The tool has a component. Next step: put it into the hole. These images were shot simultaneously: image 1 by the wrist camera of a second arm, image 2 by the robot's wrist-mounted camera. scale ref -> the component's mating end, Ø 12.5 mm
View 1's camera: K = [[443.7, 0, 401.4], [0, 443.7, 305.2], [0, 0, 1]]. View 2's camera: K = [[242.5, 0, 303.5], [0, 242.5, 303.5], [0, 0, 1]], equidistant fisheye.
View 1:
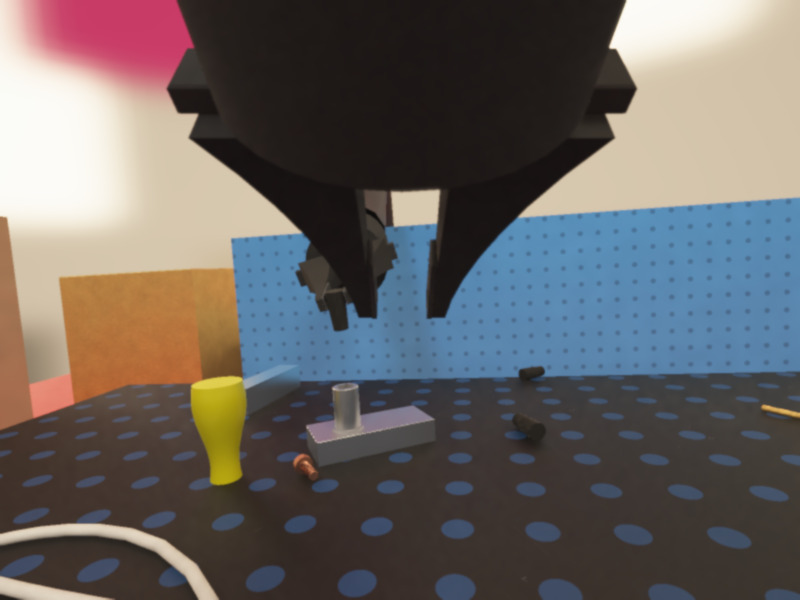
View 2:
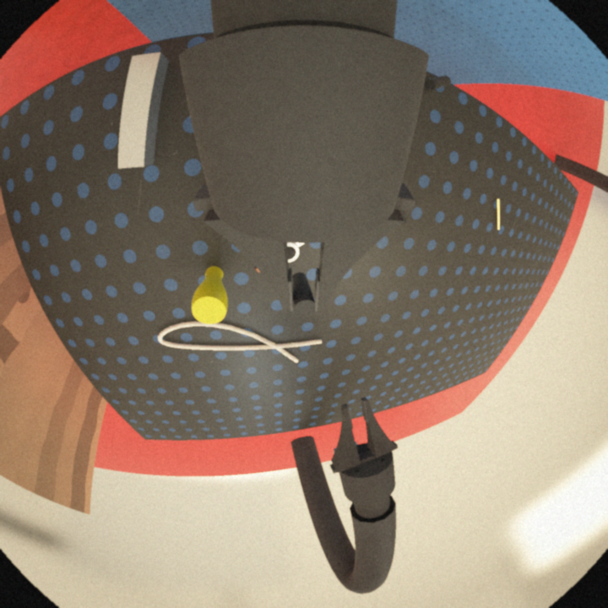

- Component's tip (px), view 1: (341, 329)
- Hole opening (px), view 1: (345, 386)
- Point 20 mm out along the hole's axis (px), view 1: (343, 358)
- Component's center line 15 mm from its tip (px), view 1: (337, 308)
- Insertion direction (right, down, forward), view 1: [0.06, 0.99, 0.08]
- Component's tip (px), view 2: (299, 278)
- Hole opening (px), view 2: (288, 253)
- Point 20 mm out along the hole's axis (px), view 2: (293, 264)
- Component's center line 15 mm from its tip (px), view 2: (302, 293)
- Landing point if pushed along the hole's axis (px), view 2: (288, 253)
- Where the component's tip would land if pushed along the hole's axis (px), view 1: (345, 386)
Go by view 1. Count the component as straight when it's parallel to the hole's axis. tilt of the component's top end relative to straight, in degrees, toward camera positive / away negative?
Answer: +8°
